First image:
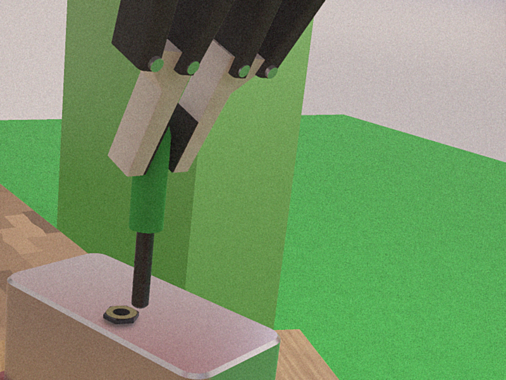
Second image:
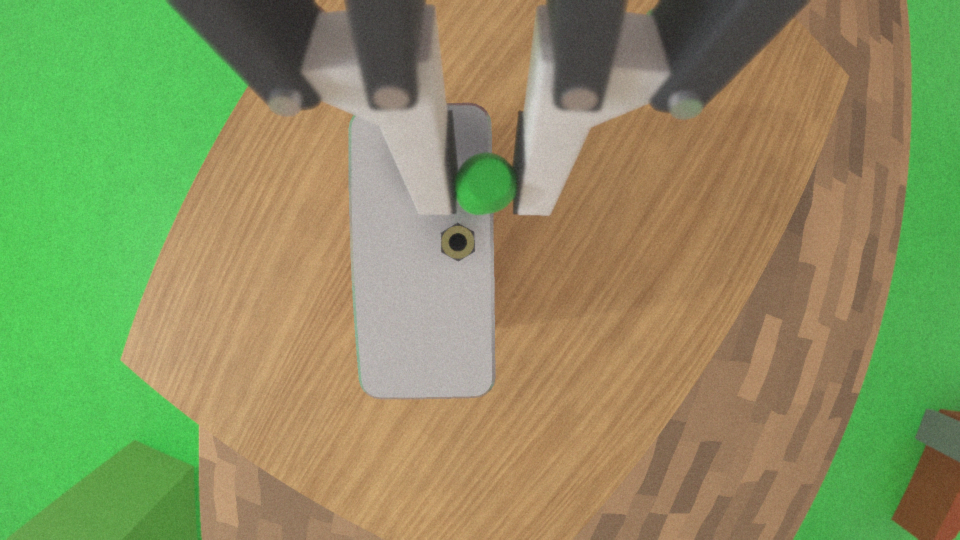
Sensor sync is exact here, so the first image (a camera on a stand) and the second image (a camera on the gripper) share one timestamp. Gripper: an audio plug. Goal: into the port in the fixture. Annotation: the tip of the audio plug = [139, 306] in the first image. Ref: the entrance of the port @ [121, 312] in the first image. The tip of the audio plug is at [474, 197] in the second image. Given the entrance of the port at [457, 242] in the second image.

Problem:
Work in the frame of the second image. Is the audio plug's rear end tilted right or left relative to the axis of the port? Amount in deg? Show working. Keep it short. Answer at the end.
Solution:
Tip at [474, 197]
50 mm back along its center line: [482, 187]
If it were straight, that would be at [482, 187]
The difference has a component of 0.0 px right
At about 4.43 px/mm, that's 0.0 / 4.43 = 0.0 mm
Its rear end leans asin(0.0 / 50) = 0° that way
Final answer: 0°

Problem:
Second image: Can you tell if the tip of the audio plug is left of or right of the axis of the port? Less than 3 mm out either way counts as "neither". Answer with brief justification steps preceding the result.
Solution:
Tip at [474, 197], port at [457, 242]
Gap along the axis ≈ 9.7 mm
Pushed straight in, it lands at [473, 199]
Its miss has a component of 15.7 px right
Scale that way ≈ 2.82 px/mm
Offset = 15.7 / 2.82 = 5.6 mm
Final answer: Right

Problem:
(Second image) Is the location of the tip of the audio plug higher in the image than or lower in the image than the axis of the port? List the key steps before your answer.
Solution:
Tip at [474, 197], port at [457, 242]
Gap along the axis ≈ 9.7 mm
Pushed straight in, it lands at [473, 199]
Its miss has a component of 43.2 px up in the image
Scale that way ≈ 2.81 px/mm
Offset = 43.2 / 2.81 = 15.4 mm
Final answer: Higher

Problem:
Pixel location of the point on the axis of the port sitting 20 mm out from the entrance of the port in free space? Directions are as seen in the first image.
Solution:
[124, 263]

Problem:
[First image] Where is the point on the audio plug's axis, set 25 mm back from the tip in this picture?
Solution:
[144, 240]

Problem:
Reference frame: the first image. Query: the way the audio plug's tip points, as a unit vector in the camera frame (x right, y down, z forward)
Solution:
[-0.11, 0.96, 0.26]

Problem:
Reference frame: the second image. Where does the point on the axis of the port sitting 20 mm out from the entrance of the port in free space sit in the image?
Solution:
[457, 245]

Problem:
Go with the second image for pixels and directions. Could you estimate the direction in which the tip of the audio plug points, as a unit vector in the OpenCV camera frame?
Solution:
[-0.05, -0.11, 0.99]

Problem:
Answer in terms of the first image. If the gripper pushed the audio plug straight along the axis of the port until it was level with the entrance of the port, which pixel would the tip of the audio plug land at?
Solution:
[137, 330]

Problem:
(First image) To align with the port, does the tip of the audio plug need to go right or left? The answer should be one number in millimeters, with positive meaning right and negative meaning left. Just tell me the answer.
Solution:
-6.5

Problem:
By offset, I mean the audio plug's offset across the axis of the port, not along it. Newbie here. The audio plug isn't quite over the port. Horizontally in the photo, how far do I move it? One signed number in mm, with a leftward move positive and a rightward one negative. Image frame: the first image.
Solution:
+6.5 mm
